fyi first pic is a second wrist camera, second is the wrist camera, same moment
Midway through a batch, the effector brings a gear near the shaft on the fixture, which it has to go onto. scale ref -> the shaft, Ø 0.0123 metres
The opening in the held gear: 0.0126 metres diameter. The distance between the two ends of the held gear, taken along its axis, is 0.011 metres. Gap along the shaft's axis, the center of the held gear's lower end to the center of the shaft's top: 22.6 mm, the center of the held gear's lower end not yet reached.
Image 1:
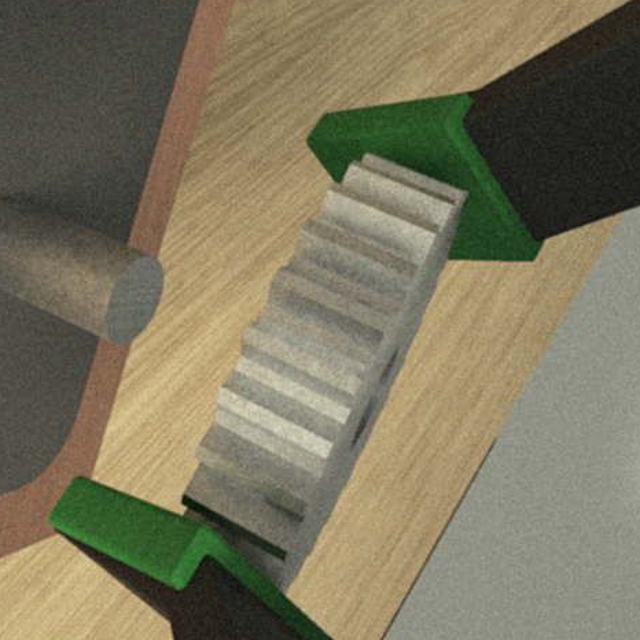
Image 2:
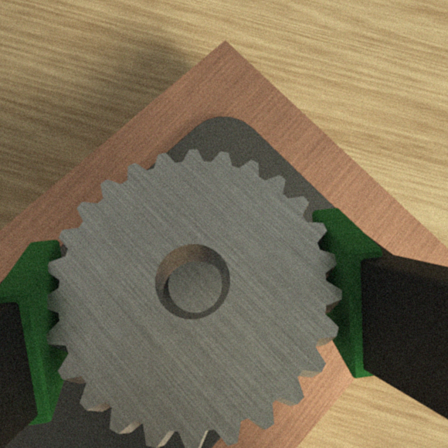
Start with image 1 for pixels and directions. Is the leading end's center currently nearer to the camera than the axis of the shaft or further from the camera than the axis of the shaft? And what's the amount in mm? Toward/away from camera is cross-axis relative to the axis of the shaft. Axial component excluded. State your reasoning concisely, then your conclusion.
Leading end at (286, 355), shaft at (135, 300)
Gap along the axis ≈ 22.6 mm
Pushed straight on, it lands at (129, 286)
Its miss has a component of 11.0 px nearer to the camera
Scale that way ≈ 3.95 px/mm
Offset = 11.0 / 3.95 = 2.8 mm
So: Nearer, 2.8 mm
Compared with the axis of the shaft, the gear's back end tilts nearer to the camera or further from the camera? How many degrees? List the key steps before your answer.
Leading end at (286, 355)
10 mm back along its center line: (367, 394)
If it were straight, that would be at (365, 390)
The difference has a component of 4.3 px further from the camera
At about 2.38 px/mm, that's 4.3 / 2.38 = 1.8 mm
Its back end leans asin(1.8 / 10) = 10° that way, so its leading end points nearer to the camera
So: Further, 10°
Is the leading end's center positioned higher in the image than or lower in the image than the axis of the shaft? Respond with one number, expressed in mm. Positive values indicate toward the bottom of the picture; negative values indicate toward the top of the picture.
-1.3
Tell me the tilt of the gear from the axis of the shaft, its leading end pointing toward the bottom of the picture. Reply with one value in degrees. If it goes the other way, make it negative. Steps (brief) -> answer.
Leading end at (286, 355)
10 mm back along its center line: (367, 394)
If it were straight, that would be at (365, 390)
The difference has a component of 3.2 px toward the bottom of the picture
At about 9.11 px/mm, that's 3.2 / 9.11 = 0.4 mm
Its back end leans asin(0.4 / 10) = 2° that way, so its leading end points toward the top of the picture
So: -2
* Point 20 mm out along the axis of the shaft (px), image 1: (269, 360)
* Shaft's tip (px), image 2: (195, 284)
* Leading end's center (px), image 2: (196, 294)
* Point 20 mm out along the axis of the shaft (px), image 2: (195, 278)
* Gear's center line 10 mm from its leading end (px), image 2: (193, 281)
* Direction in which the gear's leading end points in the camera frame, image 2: [0.01, 0.46, 0.89]
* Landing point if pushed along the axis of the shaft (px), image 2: (196, 298)
